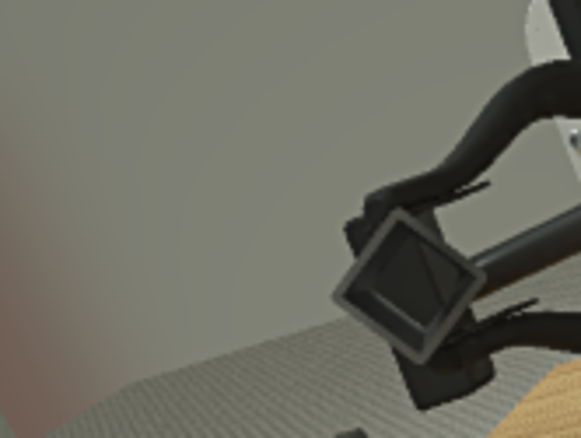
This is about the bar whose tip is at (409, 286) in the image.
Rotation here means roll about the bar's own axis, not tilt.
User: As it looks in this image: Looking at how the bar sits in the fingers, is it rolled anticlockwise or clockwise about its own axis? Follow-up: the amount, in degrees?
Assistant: anticlockwise, 31°
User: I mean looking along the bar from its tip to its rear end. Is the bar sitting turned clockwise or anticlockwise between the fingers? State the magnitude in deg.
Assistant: anticlockwise, 31°
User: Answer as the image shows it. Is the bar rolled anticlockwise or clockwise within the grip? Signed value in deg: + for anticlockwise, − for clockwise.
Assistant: 31
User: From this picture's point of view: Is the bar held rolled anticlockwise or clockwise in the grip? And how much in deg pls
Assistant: anticlockwise, 31°
